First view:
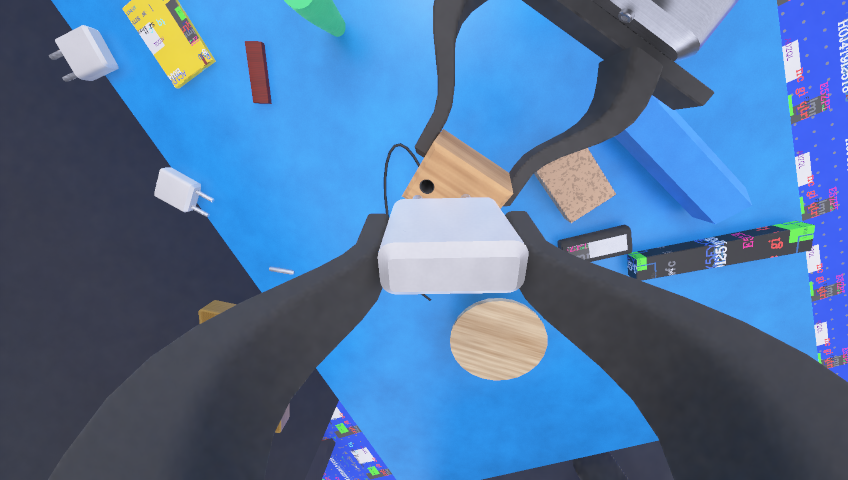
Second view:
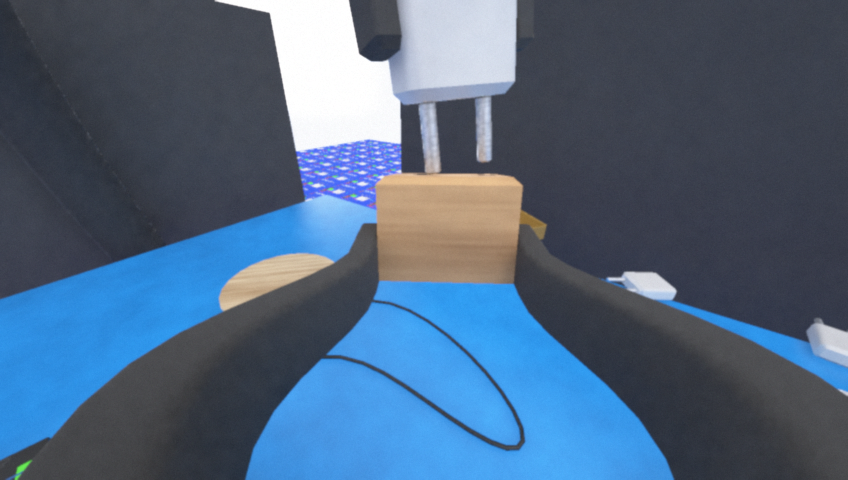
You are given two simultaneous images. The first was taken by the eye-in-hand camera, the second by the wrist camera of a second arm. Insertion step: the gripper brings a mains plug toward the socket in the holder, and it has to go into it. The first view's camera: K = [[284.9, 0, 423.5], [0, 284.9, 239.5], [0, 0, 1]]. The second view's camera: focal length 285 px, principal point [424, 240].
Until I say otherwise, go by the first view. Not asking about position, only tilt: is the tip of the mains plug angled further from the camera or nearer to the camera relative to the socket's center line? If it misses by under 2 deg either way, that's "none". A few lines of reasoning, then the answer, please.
Tip at [441, 199]
50 mm back along its center line: [451, 262]
If it were straight, that would be at [414, 276]
The difference has a component of 22.3 px nearer to the camera
At about 3.23 px/mm, that's 22.3 / 3.23 = 6.9 mm
Its rear end leans asin(6.9 / 50) = 8° that way, so its tip points further from the camera
So: further
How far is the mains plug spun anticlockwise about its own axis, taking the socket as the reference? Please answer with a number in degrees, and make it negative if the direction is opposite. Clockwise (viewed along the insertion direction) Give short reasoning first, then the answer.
Across its tip, its midline runs from [412, 199] to [470, 198]
Matched to the socket, that would run from [416, 184] to [465, 213]
So it's rolled about 32° anticlockwise
So: +32
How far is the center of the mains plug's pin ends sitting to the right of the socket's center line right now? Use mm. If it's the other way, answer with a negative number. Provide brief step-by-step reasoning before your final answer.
Tip at [441, 199], socket at [446, 199]
Gap along the axis ≈ 2.3 mm
Pushed straight in, it lands at [442, 197]
Its miss has a component of 4.8 px to the left
Scale that way ≈ 2.47 px/mm
Offset = 4.8 / 2.47 = 1.9 mm
So: -1.9
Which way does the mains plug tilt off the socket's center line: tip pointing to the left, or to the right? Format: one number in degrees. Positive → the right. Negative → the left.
-9
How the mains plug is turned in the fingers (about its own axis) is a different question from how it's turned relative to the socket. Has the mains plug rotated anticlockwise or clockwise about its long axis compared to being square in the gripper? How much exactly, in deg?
0 deg
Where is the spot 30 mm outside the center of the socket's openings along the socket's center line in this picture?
[435, 235]
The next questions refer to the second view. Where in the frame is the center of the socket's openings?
[453, 174]
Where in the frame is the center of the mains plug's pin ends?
[460, 166]
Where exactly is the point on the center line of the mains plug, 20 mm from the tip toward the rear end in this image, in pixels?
[456, 92]
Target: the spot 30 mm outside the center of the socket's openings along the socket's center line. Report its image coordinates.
[457, 63]
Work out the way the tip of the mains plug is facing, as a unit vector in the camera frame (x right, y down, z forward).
[0.11, 0.90, 0.41]
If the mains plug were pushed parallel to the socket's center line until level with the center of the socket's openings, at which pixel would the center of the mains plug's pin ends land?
[459, 174]
